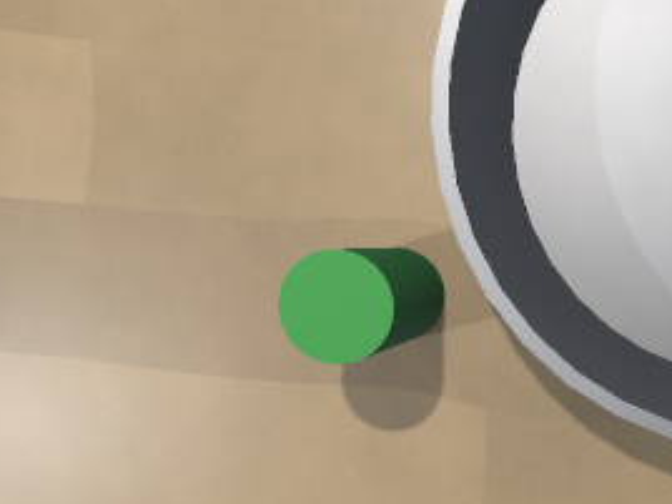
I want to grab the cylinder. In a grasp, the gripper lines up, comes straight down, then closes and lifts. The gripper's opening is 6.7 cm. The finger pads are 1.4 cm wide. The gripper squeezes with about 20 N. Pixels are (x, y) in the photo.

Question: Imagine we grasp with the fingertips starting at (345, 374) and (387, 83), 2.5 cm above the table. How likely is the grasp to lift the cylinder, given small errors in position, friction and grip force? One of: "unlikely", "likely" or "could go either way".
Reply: likely
